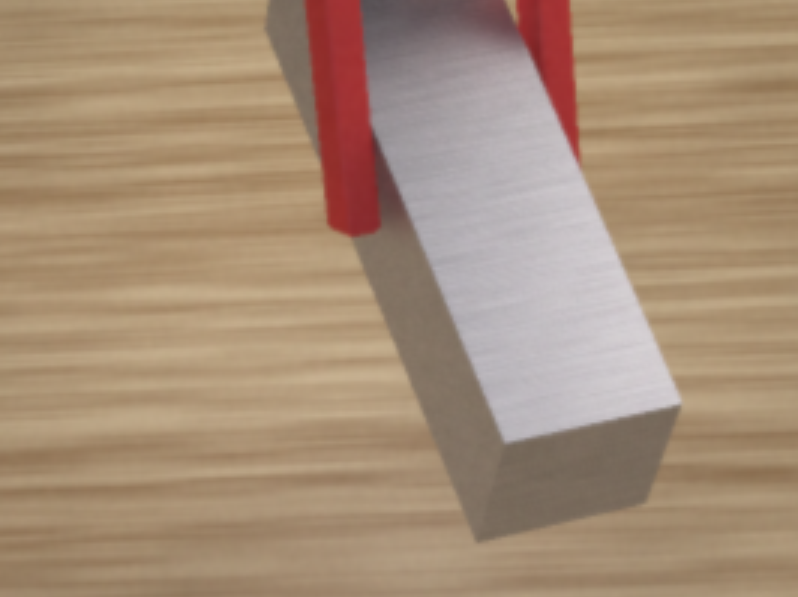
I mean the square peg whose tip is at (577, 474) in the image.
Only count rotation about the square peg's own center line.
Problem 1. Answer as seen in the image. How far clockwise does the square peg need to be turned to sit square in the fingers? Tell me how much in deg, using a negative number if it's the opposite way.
+7.2
